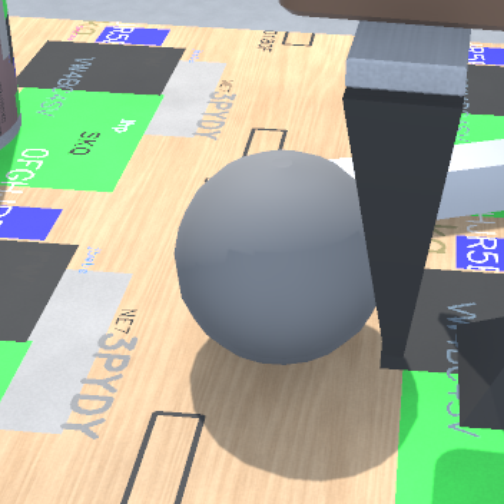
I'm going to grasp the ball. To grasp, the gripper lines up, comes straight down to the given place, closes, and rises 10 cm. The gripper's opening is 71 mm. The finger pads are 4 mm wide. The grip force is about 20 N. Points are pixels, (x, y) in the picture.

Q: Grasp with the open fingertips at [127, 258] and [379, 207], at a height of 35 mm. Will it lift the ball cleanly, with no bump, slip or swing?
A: Yes
